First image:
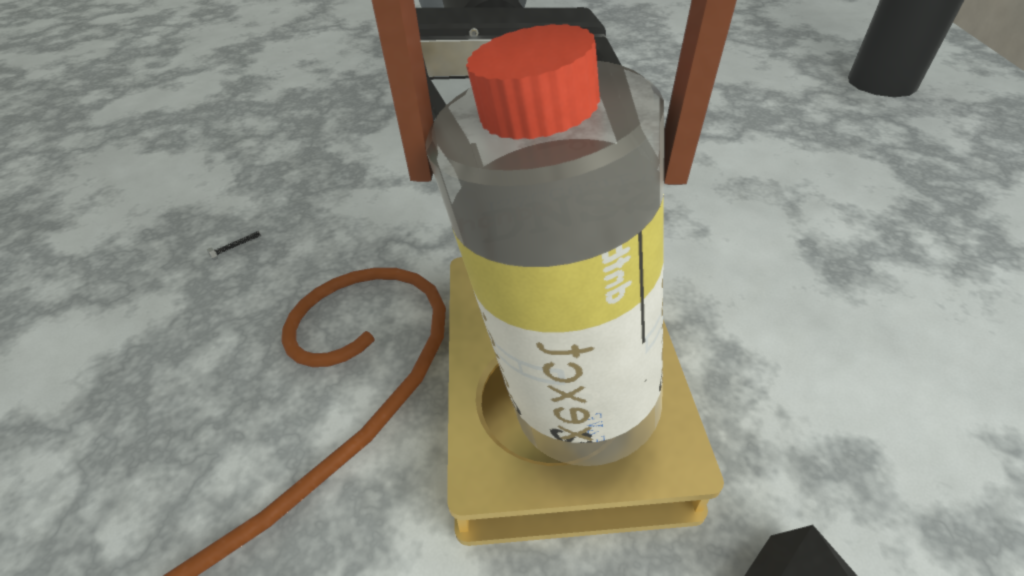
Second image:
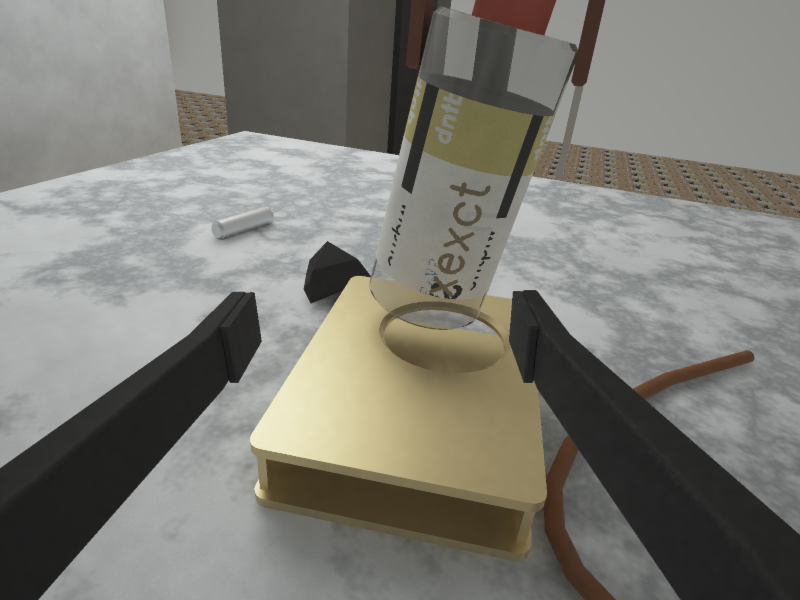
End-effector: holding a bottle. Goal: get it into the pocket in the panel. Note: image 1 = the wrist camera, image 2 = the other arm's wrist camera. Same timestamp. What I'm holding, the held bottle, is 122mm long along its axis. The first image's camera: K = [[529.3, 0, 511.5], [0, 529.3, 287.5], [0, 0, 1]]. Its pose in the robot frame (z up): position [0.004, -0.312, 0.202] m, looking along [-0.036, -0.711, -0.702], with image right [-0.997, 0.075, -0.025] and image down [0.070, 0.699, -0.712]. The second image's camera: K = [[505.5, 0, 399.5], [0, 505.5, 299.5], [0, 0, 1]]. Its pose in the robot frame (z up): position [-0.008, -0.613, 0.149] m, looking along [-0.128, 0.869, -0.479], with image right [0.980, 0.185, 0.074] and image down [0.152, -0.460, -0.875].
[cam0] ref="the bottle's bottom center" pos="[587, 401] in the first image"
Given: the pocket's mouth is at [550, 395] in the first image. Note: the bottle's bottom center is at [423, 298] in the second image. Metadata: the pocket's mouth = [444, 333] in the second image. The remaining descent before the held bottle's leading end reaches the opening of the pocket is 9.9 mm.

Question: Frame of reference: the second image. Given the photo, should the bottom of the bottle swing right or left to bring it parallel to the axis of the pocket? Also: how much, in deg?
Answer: 9° right

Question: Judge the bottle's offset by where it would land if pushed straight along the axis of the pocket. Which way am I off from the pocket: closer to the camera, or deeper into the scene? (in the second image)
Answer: Deeper into the scene.

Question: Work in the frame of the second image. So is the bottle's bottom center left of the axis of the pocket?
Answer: Yes

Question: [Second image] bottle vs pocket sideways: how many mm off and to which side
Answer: 10.8 mm, left

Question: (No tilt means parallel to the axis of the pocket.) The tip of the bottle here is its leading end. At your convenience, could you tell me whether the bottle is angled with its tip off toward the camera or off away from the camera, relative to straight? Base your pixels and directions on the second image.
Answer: Away

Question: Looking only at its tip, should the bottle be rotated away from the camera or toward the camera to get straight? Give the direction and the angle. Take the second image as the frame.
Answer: Toward the camera, 2°
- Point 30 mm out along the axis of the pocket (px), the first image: [553, 344]
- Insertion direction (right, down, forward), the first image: [0.02, 0.71, 0.70]
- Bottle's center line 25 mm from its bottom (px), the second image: [439, 249]
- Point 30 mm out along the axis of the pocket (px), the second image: [452, 270]
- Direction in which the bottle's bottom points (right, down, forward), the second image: [-0.23, 0.83, 0.51]
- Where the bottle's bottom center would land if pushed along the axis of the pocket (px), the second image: [421, 317]
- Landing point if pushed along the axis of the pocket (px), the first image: [585, 416]

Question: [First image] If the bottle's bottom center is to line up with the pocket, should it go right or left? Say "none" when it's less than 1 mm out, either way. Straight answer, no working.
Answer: Left
